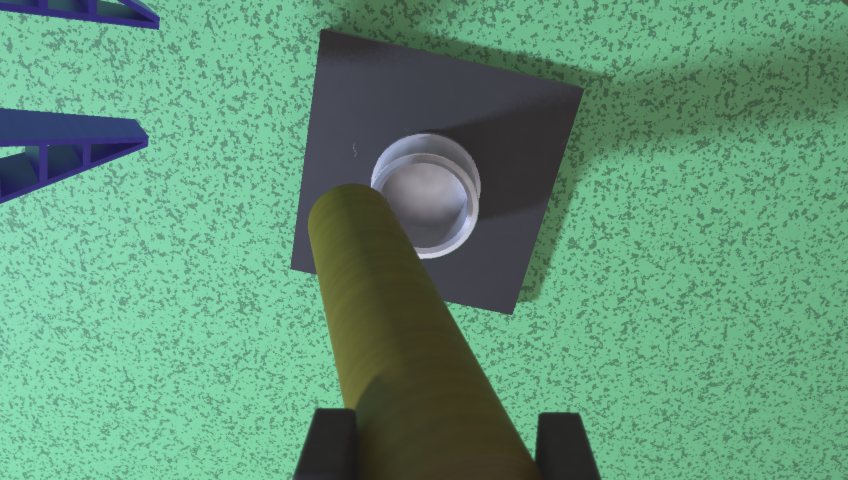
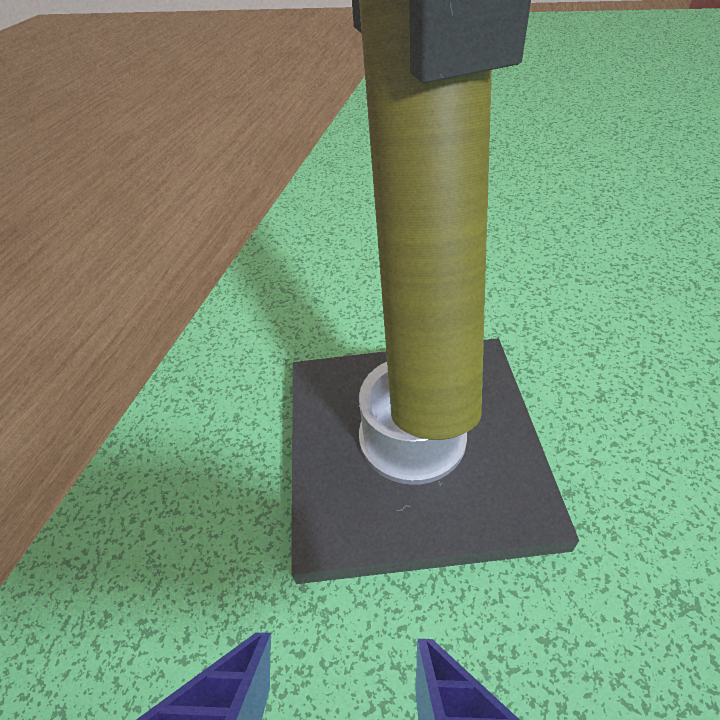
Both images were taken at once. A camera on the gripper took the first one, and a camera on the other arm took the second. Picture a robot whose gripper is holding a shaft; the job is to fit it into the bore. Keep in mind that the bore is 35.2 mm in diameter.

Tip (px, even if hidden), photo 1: (350,221)
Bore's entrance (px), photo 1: (422,208)
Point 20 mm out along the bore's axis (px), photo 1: (420,227)
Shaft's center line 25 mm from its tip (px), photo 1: (362,253)
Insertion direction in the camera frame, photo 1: [0.04, -0.38, 0.92]
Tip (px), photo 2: (435,415)
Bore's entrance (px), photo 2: (412,395)
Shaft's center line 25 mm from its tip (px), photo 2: (434,351)
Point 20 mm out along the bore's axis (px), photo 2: (412,361)
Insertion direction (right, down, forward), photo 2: [0.08, 0.68, 0.73]
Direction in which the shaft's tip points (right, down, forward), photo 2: [0.09, 0.87, 0.48]
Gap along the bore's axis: 18.9 mm
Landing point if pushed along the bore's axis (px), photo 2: (433,446)
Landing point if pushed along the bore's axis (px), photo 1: (358,204)
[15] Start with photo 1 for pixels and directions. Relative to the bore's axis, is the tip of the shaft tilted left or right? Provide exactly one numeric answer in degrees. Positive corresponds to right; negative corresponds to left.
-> -18
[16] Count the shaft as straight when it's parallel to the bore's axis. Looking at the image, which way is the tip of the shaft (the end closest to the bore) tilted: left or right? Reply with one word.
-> left
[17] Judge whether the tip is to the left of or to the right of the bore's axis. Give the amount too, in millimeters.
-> Left, 24.4 mm
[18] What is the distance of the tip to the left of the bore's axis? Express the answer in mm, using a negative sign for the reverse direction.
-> 24.4
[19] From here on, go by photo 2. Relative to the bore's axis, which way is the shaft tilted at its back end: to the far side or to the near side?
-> Far side
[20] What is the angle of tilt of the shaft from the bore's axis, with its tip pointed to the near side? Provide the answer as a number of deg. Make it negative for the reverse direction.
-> 18
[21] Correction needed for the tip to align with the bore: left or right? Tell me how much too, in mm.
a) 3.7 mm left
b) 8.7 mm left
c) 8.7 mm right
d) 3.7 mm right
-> b
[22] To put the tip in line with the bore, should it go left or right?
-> Left
